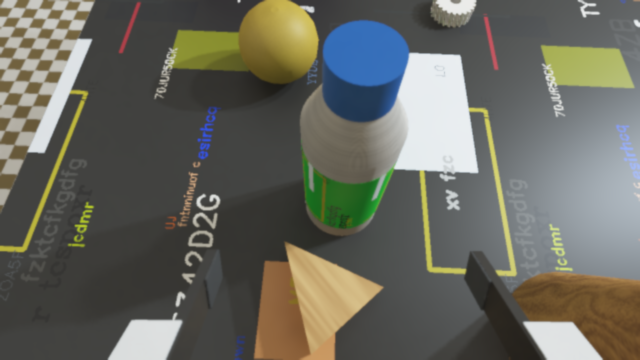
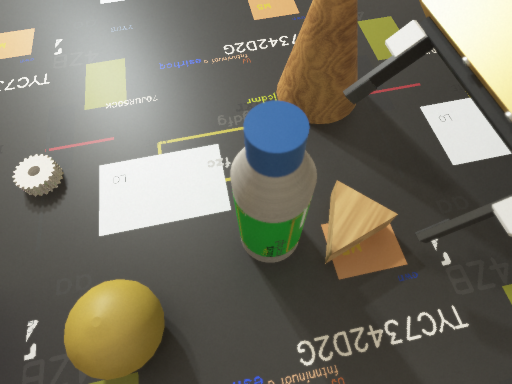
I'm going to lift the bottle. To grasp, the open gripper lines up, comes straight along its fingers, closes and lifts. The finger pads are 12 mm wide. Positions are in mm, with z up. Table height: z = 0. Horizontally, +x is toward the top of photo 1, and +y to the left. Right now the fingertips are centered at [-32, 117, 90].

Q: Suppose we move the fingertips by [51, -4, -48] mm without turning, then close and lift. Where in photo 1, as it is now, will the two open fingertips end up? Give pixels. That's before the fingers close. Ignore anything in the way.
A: [261, 187] and [425, 188]

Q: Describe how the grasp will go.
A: It's held firmly, and lifts cleanly.

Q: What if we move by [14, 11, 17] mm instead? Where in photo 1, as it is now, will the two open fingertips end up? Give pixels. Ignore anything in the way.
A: [182, 210] and [446, 212]
